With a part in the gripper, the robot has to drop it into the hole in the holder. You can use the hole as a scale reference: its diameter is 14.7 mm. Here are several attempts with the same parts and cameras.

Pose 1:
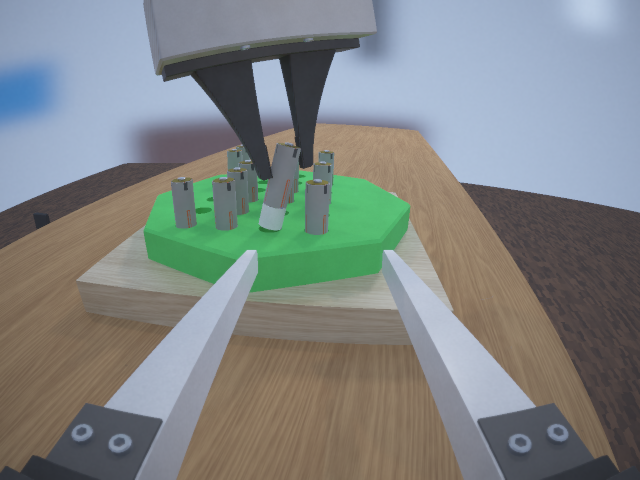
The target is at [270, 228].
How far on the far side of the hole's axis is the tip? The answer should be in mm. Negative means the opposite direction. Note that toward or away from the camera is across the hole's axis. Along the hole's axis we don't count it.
-4
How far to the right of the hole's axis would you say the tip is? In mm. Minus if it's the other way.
0
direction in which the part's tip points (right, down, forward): [-0.25, 0.91, 0.33]

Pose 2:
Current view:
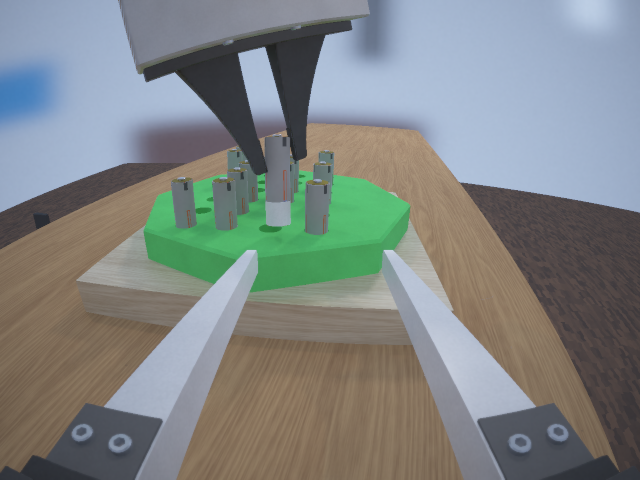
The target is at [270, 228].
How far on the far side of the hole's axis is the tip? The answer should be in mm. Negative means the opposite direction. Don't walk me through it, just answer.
-13
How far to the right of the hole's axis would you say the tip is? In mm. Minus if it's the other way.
5
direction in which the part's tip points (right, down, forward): [0.00, 0.97, 0.26]

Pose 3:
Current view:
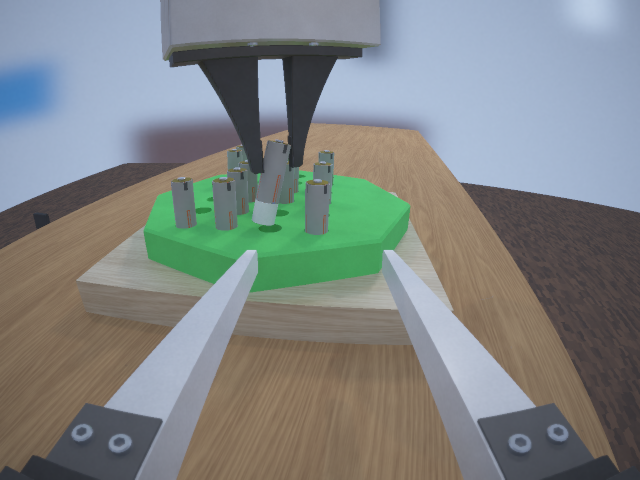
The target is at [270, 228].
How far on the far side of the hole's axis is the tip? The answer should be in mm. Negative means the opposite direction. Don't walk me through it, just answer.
1
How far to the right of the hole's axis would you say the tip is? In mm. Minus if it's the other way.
-5
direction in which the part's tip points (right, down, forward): [-0.23, 0.93, 0.28]

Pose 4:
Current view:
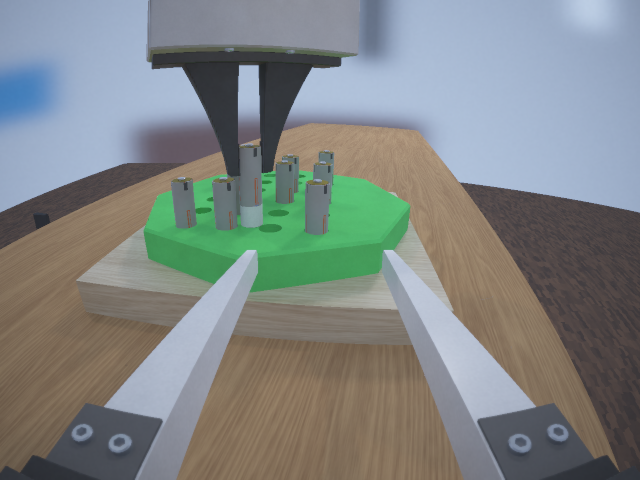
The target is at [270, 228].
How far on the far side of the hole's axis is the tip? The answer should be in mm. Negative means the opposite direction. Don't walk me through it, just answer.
8
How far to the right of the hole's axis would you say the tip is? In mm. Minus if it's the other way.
-12
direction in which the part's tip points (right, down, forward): [-0.03, 0.92, 0.40]

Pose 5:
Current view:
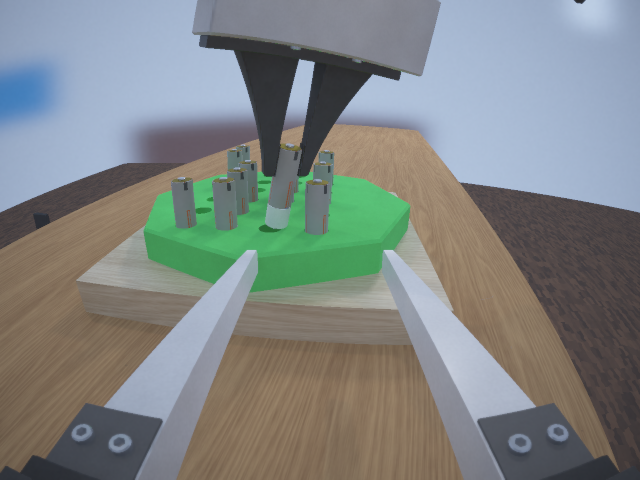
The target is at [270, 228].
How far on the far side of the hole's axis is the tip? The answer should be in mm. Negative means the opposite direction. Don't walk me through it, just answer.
2
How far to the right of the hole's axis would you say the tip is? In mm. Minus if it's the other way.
4
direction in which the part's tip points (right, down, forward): [-0.20, 0.84, 0.50]

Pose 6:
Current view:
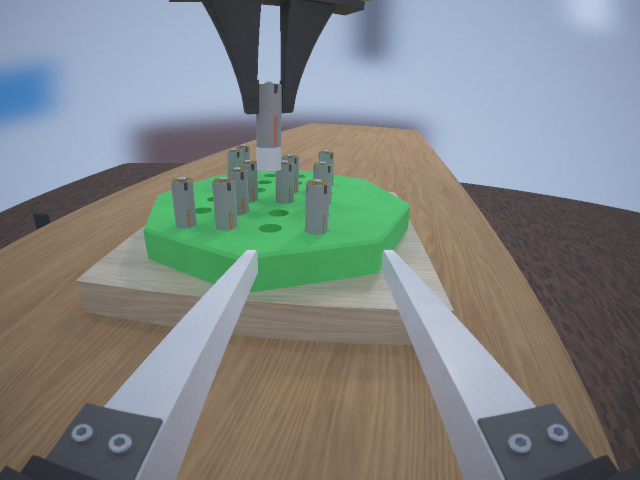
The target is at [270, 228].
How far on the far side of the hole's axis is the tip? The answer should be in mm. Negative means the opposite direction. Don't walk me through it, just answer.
0
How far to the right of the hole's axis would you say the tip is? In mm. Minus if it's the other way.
0
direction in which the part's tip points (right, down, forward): [-0.03, 0.92, 0.40]

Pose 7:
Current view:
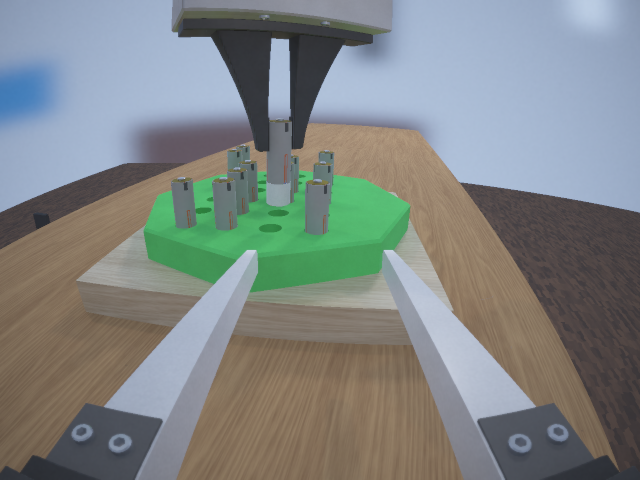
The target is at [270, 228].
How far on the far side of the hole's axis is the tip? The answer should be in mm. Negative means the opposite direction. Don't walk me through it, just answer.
2
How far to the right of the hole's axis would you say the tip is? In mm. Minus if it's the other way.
5
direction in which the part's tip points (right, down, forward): [-0.05, 0.90, 0.43]
